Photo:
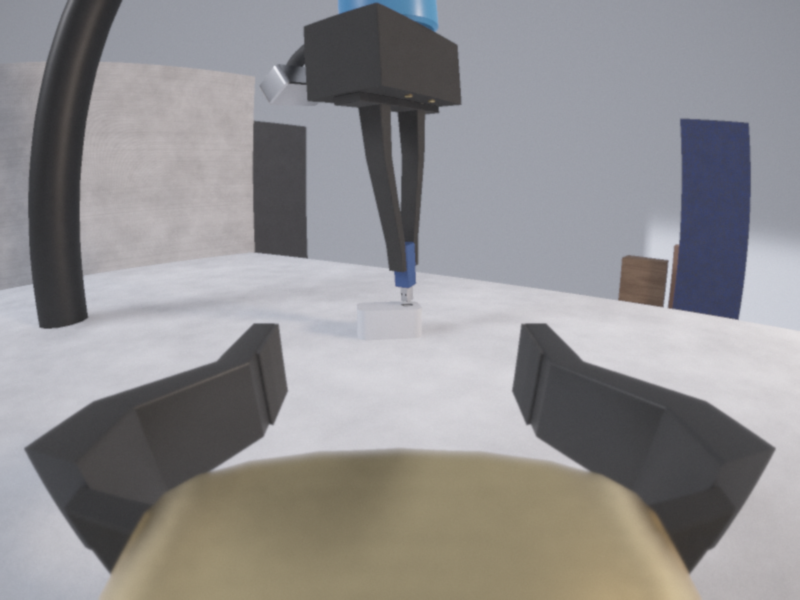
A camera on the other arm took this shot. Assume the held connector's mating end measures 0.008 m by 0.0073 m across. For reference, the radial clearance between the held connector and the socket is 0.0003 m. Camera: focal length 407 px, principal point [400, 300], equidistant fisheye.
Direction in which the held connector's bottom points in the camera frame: [0.06, 0.94, 0.34]
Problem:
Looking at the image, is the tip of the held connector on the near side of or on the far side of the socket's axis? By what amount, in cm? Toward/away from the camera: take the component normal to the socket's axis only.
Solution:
Hard to tell from this view: probably between 0.20 cm to the near side and 1.20 cm to the far side. I'd look again from closer, or from another side.
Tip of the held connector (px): [406, 300]
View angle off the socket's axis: 77°
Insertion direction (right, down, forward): [0.00, 0.98, 0.22]
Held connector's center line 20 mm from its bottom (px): [405, 275]
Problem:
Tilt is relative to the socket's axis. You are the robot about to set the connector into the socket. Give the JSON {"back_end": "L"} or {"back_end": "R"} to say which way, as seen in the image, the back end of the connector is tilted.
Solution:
{"back_end": "L"}
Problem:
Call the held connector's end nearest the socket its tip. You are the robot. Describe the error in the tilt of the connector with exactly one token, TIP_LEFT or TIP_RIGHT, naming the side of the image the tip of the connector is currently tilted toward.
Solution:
TIP_RIGHT
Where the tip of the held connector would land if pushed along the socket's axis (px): [406, 303]
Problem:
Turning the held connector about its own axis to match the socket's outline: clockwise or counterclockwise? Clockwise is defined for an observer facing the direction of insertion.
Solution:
Counterclockwise
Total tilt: 8°
